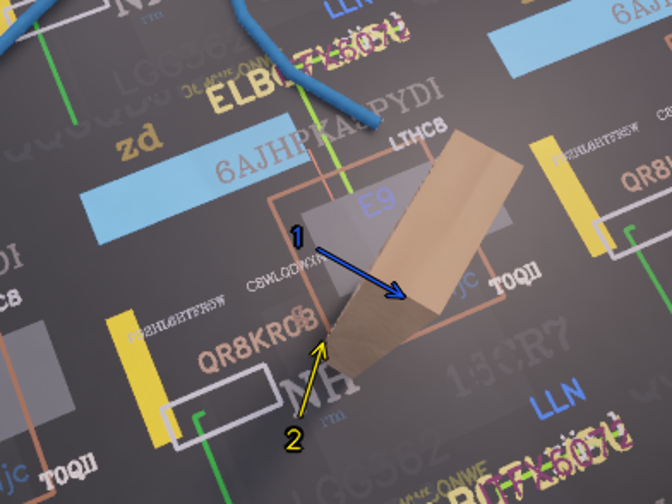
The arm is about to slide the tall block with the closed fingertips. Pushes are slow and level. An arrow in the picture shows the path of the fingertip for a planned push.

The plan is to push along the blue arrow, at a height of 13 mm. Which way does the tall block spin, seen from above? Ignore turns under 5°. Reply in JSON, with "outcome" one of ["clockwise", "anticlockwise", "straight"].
{"outcome": "clockwise"}
